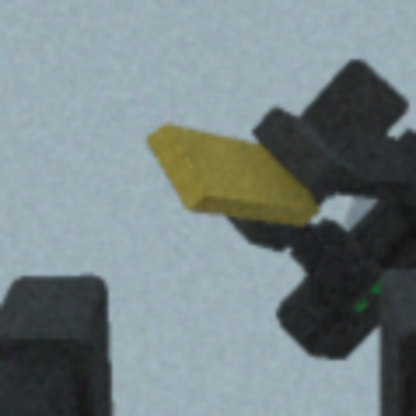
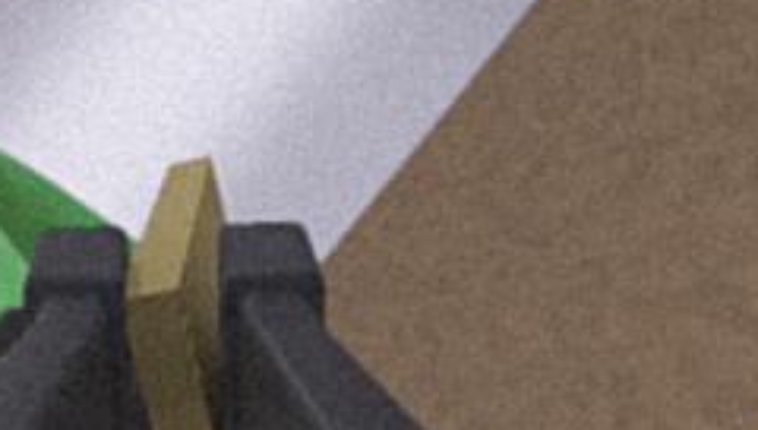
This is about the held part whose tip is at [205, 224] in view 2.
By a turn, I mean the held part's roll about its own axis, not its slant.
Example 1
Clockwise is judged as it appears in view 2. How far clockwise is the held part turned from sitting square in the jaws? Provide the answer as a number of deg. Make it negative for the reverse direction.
-13

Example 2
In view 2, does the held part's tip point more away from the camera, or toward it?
Away
